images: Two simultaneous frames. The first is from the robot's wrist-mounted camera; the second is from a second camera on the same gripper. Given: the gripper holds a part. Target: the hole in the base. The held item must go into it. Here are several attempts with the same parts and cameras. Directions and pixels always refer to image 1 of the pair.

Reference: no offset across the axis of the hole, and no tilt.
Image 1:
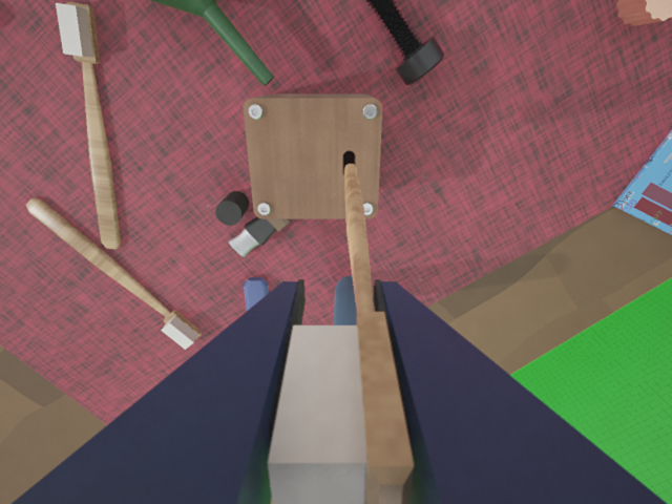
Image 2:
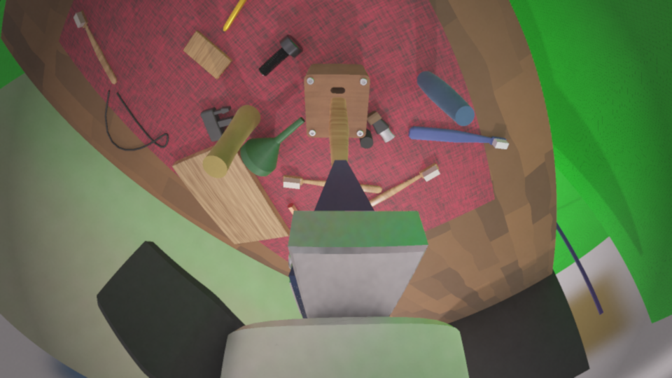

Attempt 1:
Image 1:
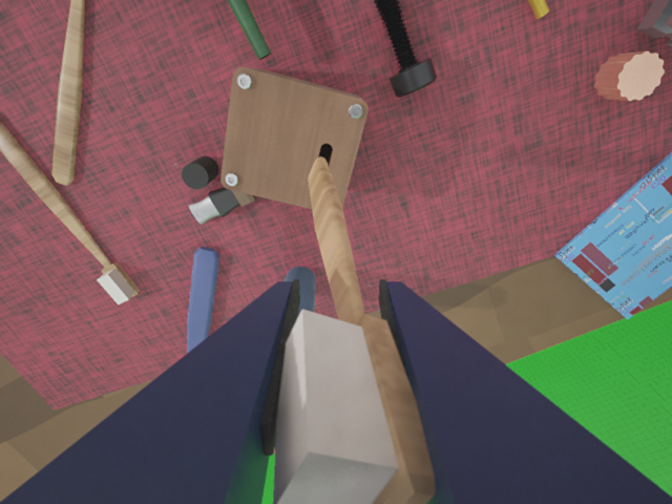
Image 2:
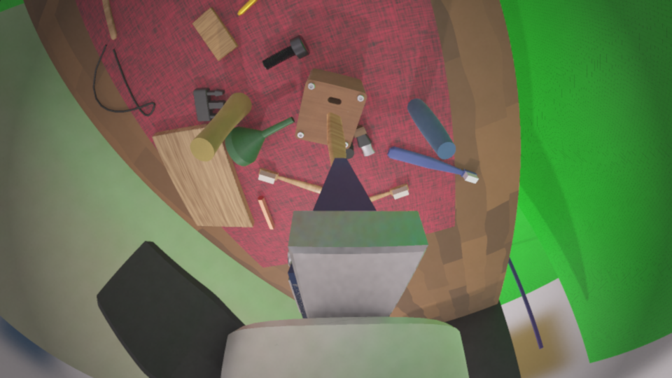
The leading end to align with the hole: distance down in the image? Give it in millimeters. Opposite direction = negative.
0.5

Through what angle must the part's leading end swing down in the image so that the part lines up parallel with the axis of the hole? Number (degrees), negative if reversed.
1.9

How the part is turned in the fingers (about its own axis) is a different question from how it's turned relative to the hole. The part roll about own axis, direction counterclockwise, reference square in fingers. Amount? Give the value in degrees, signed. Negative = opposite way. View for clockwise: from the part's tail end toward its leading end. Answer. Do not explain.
-24.4
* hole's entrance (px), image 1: (324, 156)
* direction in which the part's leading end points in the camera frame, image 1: [-0.11, -0.46, 0.88]

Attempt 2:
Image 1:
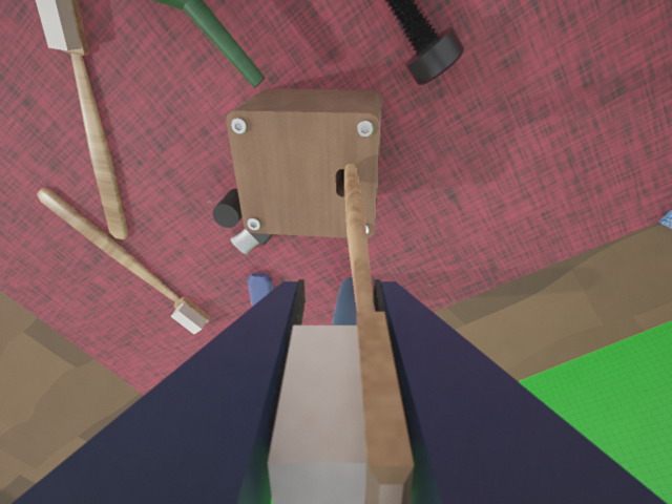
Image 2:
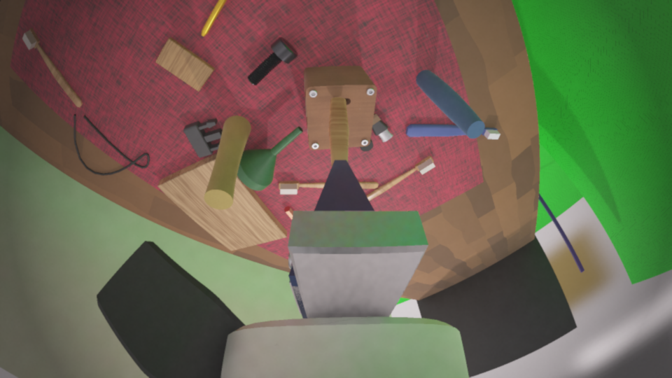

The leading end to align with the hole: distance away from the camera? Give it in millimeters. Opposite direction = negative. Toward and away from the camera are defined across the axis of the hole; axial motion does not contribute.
4.8

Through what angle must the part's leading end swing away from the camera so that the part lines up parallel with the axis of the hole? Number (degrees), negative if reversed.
-9.8

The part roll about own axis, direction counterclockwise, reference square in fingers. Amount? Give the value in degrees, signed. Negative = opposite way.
0.0
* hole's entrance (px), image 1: (342, 183)
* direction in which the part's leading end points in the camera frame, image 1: [0.00, -0.43, 0.90]

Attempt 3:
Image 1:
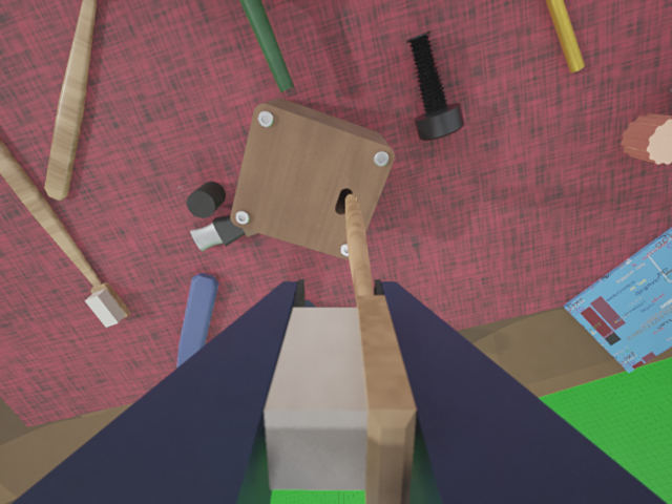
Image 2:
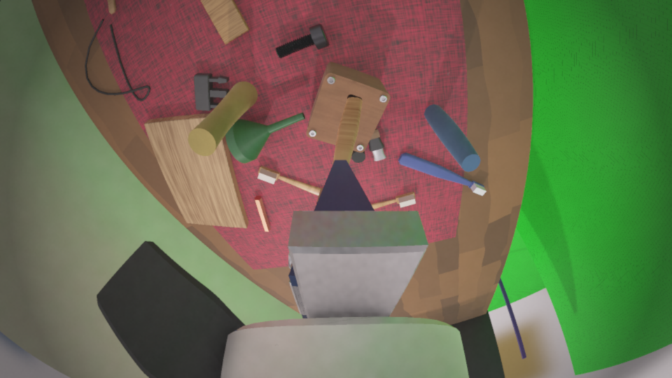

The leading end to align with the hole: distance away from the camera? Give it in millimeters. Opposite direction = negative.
0.5

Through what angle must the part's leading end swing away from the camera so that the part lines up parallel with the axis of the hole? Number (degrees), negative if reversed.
-8.0

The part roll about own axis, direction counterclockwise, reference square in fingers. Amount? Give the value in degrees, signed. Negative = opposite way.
0.0
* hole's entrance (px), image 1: (343, 201)
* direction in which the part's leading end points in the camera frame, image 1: [0.00, -0.30, 0.95]
